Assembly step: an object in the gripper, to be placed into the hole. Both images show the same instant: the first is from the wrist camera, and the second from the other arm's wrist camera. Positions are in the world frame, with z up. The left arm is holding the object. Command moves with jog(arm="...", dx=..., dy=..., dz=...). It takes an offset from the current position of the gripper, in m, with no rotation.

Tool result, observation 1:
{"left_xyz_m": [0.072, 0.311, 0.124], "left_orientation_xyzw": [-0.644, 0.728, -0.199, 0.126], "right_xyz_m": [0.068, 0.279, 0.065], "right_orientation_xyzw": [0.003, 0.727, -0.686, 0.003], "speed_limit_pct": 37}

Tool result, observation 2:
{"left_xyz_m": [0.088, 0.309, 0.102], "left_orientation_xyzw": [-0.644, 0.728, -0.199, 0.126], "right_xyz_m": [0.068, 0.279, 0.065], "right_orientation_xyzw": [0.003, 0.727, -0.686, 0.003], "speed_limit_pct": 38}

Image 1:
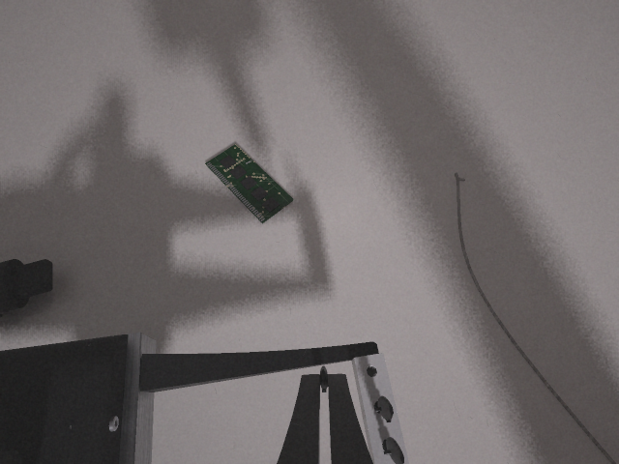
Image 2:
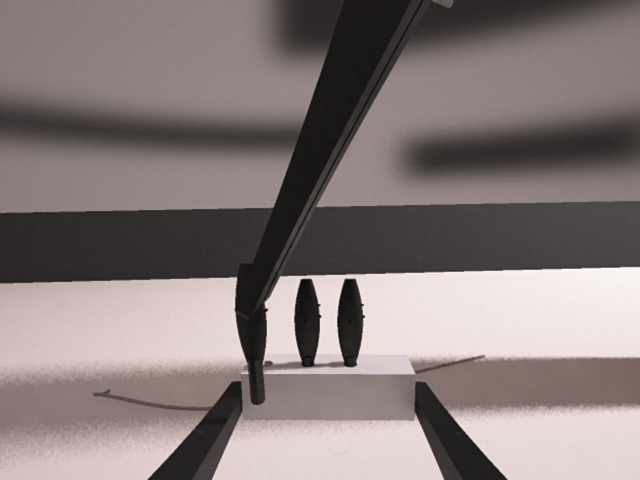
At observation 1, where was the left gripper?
[0.072, 0.311, 0.124]

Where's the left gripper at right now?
[0.088, 0.309, 0.102]
